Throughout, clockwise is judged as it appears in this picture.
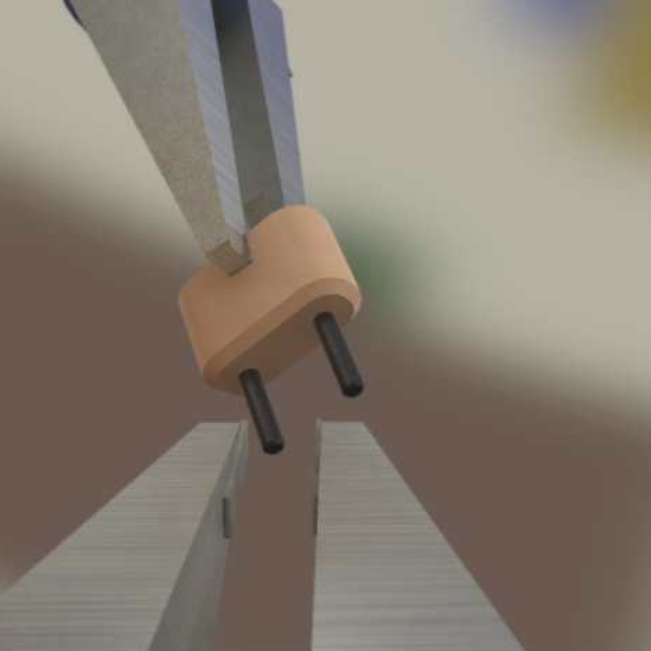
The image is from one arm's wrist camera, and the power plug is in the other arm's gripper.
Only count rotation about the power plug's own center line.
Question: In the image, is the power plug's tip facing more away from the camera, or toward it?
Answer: Toward
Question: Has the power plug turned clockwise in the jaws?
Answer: No
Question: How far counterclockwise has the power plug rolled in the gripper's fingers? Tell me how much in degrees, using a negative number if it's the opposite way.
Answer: 2
